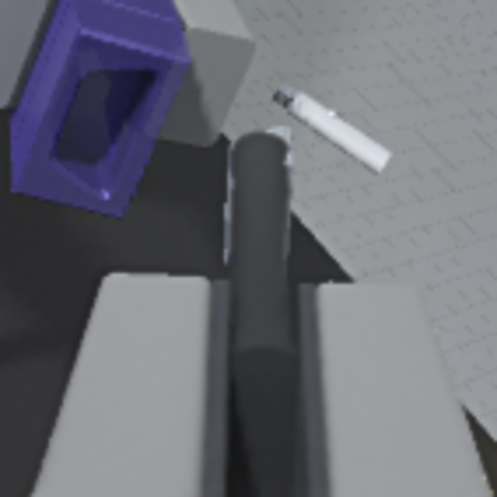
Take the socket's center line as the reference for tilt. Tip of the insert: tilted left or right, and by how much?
Right by 9°

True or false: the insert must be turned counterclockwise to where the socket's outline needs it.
False

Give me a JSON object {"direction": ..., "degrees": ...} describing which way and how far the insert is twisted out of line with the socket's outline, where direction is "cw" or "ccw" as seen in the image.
{"direction": "ccw", "degrees": 19}

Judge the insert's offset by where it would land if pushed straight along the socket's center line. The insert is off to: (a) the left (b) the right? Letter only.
b

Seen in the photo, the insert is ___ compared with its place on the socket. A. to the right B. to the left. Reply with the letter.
A

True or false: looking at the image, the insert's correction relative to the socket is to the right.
False

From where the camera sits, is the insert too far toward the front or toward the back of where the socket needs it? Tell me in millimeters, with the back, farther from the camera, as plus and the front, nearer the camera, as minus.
+9 mm

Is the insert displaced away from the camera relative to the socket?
Yes

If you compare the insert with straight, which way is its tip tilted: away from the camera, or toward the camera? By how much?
Away from the camera, 5 degrees

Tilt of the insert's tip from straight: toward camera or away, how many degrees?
Away, 5°

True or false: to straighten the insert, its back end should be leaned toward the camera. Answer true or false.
false
